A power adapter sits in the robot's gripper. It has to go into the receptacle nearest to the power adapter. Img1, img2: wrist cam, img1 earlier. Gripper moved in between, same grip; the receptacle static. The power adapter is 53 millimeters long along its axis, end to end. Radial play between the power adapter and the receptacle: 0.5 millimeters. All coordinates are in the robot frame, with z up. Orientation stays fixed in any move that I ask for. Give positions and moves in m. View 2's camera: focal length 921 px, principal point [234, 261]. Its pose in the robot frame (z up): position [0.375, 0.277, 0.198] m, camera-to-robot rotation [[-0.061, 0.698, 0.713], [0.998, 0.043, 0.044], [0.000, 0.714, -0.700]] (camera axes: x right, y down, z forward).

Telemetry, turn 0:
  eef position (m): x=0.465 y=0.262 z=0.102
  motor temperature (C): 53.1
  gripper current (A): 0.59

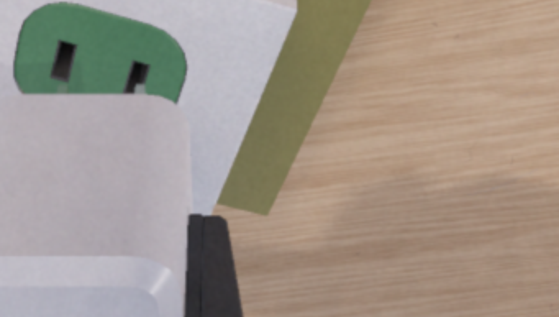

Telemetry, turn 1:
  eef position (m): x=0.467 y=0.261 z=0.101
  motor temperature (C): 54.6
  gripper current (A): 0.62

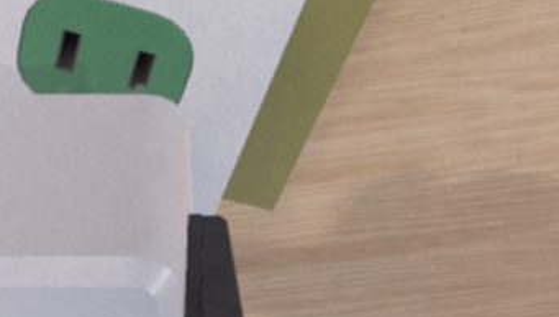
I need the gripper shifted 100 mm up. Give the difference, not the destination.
x=0.000 y=0.000 z=0.100
